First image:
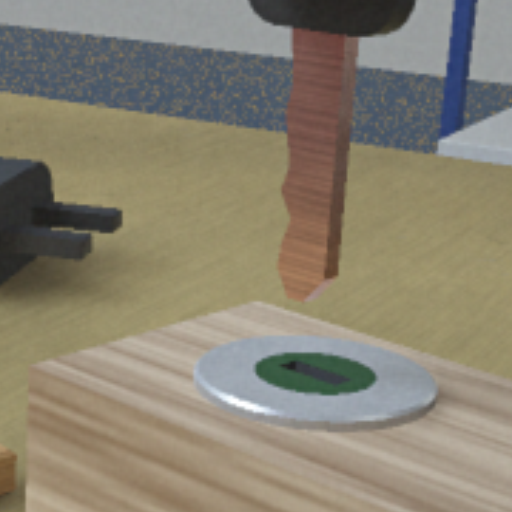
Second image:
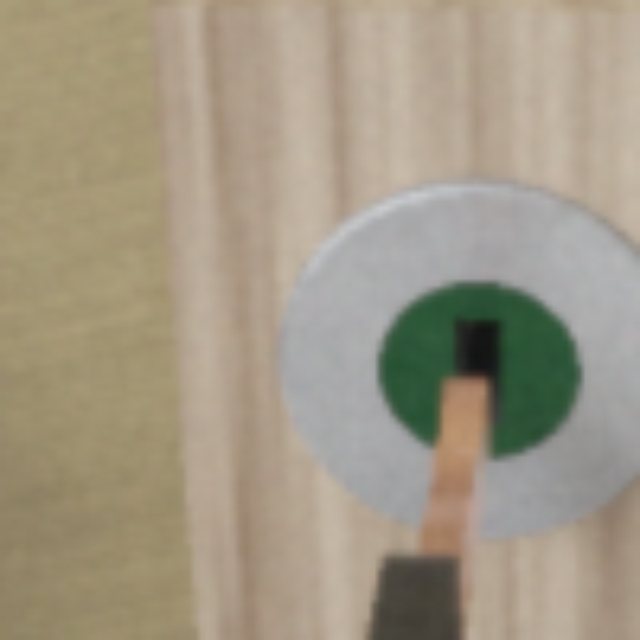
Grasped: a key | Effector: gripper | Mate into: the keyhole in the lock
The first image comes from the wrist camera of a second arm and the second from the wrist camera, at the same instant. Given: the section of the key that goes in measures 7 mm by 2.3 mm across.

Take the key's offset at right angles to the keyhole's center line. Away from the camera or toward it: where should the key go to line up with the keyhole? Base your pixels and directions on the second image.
Away from it
